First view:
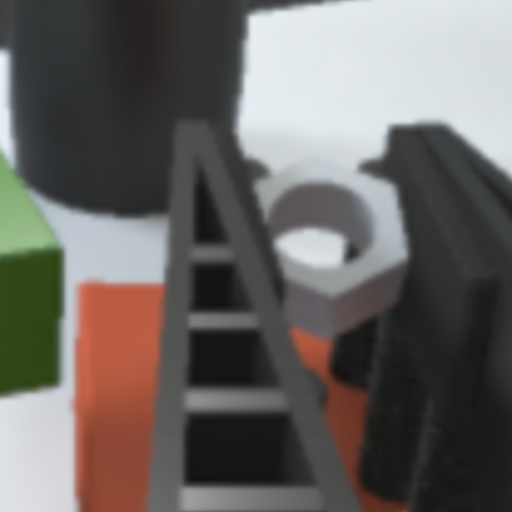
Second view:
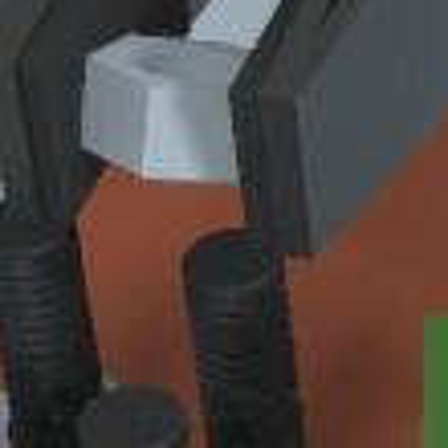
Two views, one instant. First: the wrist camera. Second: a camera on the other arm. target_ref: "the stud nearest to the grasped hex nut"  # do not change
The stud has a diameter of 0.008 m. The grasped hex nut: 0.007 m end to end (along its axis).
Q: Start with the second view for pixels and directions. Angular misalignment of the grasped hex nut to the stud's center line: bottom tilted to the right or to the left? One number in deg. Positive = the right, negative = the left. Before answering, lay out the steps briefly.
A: Bottom at (181,154)
10 mm back along its center line: (195,20)
If it were straight, that would be at (165,38)
The difference has a component of 31.9 px to the right
At about 14.25 px/mm, that's 31.9 / 14.25 = 2.2 mm
Its upper end leans asin(2.2 / 10) = 13° that way, so its bottom points to the left
=> -13
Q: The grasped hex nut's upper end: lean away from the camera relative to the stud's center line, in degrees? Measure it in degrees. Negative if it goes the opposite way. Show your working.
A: If it were straight, the grasped hex nut would be seen about 55° from end-on
It's seen about 73° from end-on
Its upper end leans 73 - 55 = 18° further from the camera, so its bottom points nearer to the camera
=> 18
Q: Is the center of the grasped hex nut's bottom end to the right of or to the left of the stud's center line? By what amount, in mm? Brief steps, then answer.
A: Bottom at (181,154), stud at (232,257)
Gap along the axis ≈ 10.6 mm
Pushed straight on, it lands at (197,270)
Its miss has a component of 36.1 px to the left
Scale that way ≈ 13.48 px/mm
Offset = 36.1 / 13.48 = 2.7 mm
=> 2.7 mm left
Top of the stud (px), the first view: (283,383)
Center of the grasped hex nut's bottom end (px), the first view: (314,270)
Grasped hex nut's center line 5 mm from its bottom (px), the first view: (320,236)
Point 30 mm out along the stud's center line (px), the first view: (322,79)
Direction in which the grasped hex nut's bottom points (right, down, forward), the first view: [0.08, 0.63, 0.77]
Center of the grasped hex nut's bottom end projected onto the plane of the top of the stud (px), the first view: (301,369)
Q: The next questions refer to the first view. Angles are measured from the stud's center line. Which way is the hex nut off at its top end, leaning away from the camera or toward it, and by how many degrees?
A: Toward the camera, 22°
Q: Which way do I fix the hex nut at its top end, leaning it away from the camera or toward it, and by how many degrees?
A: Away from the camera, 22°
